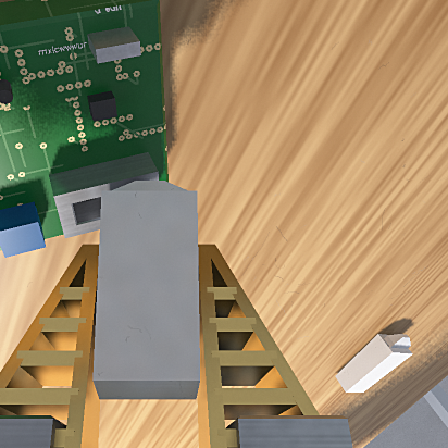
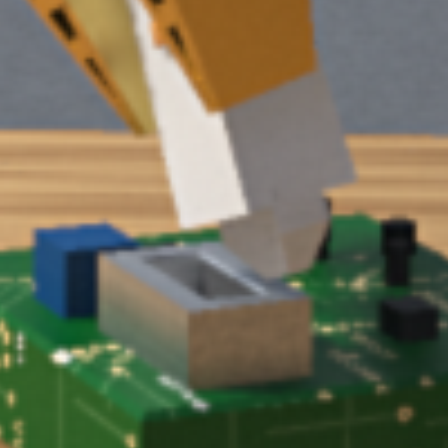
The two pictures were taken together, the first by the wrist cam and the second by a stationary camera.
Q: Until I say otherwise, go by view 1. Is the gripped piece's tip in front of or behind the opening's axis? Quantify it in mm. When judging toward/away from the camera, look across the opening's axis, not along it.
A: in front, 3.2 mm
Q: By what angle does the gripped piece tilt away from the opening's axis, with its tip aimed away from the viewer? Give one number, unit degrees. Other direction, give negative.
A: -6
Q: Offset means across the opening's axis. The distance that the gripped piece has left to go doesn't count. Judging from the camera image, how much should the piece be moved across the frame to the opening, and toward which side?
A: 10.9 mm toward the left
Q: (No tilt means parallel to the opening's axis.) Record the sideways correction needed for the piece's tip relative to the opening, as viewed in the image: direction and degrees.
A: Left, 20°
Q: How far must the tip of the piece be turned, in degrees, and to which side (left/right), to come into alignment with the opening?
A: 20 degrees, left
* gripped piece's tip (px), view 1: [150, 184]
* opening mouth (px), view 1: [110, 205]
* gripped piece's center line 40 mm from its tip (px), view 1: [147, 345]
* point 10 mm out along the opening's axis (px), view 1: [120, 232]
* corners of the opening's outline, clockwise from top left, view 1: [72, 204], [144, 187], [146, 206], [77, 224]
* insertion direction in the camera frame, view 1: [-0.30, -0.63, 0.72]
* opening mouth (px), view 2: [203, 275]
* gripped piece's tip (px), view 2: [287, 274]
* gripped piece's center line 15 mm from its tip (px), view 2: [250, 138]
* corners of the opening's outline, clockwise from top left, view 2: [143, 258], [198, 252], [265, 292], [208, 298]
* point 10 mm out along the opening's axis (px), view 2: [204, 184]
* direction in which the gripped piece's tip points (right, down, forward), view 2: [0.27, 0.96, -0.10]
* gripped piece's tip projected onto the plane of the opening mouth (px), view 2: [287, 292]
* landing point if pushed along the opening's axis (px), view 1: [147, 179]
